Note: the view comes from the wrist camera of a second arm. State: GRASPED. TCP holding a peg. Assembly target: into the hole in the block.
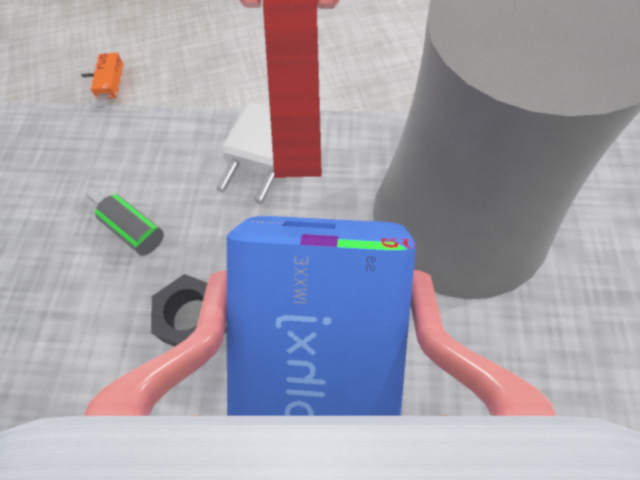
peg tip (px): [298, 174]
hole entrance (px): [309, 224]
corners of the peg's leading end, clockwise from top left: [276, 172], [321, 171], [321, 176], [273, 178]
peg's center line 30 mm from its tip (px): [292, 37]
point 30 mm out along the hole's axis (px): [314, 97]
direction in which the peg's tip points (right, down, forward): [0.03, 0.93, 0.36]
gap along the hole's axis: 12.1 mm
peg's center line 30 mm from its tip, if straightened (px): [302, 40]
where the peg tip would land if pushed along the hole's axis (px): [296, 224]
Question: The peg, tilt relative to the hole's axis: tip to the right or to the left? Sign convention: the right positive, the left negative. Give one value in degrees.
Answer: +4
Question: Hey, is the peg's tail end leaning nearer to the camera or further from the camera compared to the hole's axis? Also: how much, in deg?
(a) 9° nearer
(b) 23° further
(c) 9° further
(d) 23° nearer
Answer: a
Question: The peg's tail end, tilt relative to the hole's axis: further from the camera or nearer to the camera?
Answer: nearer
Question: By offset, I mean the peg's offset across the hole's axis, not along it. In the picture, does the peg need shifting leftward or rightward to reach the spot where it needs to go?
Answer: It needs shifting rightward.
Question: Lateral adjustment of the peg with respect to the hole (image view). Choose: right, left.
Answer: Right
